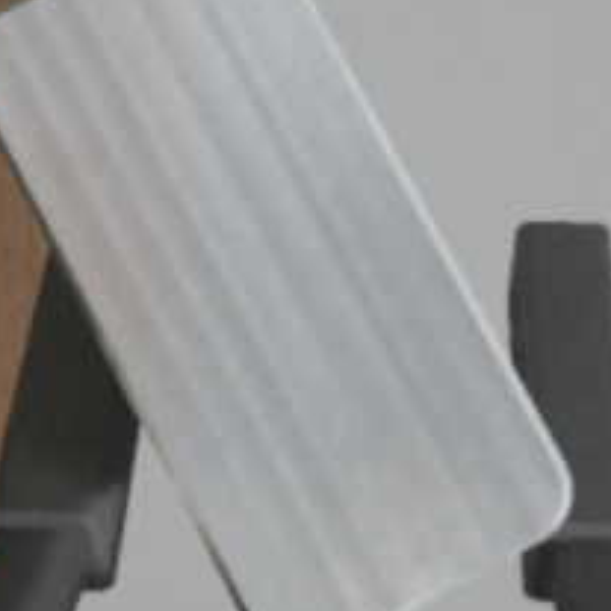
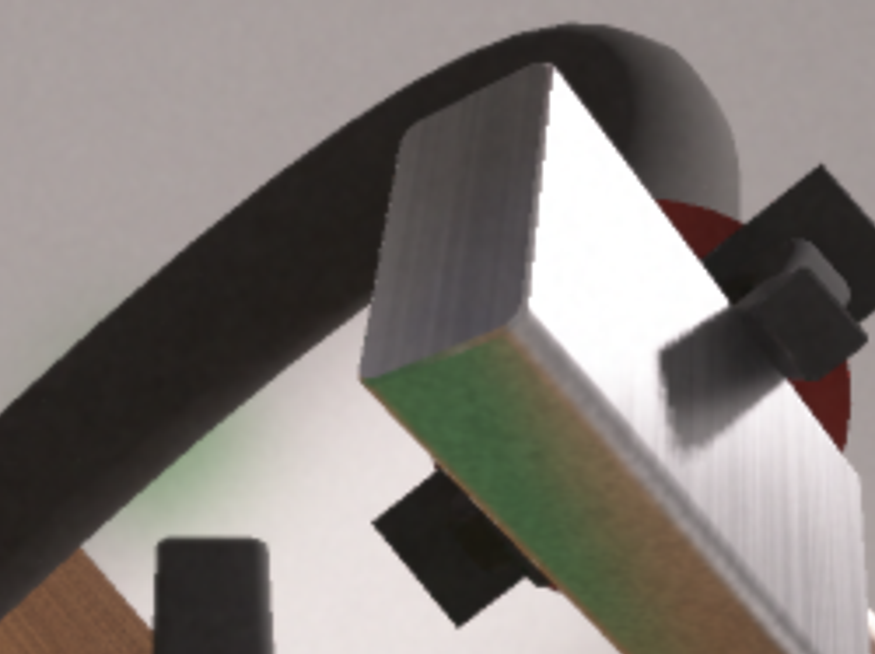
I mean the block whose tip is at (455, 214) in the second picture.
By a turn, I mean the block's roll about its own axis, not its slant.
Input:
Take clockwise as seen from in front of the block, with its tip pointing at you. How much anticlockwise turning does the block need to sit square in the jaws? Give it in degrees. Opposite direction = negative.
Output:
30
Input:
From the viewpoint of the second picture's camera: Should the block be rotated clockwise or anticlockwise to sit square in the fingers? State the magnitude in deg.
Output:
30° anticlockwise
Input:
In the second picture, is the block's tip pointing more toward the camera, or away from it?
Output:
Toward
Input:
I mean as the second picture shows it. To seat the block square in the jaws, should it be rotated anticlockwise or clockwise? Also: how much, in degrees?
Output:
30° anticlockwise
